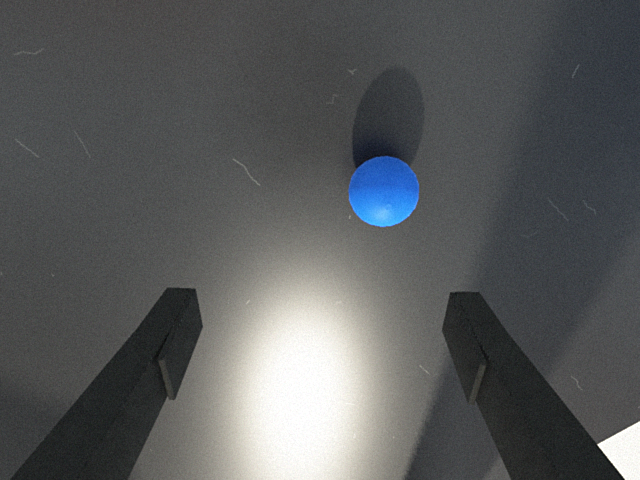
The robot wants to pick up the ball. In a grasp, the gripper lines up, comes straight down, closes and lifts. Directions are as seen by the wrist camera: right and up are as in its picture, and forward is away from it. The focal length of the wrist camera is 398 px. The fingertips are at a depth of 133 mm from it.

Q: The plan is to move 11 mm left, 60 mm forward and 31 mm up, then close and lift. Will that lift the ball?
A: No.

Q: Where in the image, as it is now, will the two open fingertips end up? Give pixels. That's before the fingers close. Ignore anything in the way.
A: (214, 222) and (383, 224)

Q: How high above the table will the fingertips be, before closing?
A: 18 mm

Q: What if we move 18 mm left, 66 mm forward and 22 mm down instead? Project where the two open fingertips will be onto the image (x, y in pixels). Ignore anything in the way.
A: (203, 328) and (367, 331)

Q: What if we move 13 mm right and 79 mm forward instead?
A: (268, 282) and (422, 284)

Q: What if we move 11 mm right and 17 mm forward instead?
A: (243, 299) and (460, 302)

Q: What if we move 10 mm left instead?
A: (169, 307) and (414, 311)

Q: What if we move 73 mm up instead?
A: (199, 89) and (445, 91)

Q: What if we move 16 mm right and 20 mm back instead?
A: (234, 319) and (523, 323)

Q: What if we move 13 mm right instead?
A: (237, 307) and (483, 311)

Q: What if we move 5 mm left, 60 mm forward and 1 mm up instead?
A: (227, 283) and (397, 286)
